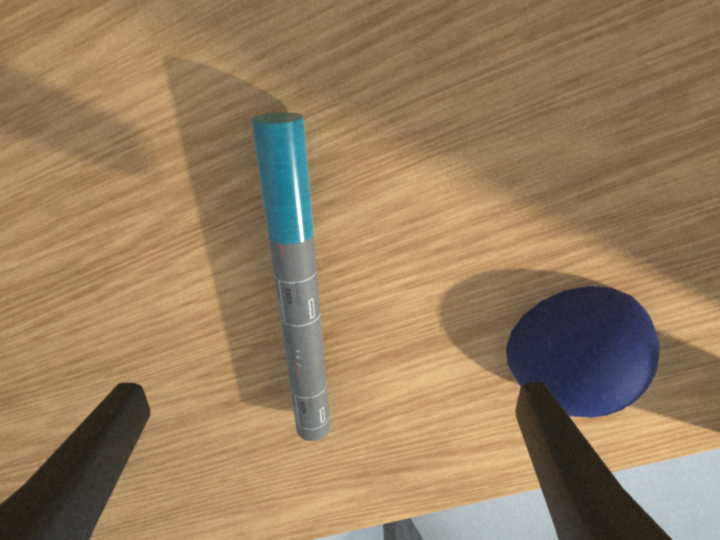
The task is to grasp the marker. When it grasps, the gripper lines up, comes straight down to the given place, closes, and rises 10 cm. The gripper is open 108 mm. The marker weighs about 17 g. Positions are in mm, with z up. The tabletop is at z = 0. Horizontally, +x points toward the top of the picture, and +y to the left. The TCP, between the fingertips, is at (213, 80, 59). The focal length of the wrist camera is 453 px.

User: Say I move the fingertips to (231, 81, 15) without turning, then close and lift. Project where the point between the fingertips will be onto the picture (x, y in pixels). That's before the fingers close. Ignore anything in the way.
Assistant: (335, 269)

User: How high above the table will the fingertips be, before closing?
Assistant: 15 mm

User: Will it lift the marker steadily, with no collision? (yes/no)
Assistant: no

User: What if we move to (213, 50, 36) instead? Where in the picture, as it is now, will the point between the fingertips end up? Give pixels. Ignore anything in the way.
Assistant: (425, 348)

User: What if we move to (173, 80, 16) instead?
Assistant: (340, 389)

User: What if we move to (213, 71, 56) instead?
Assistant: (361, 393)
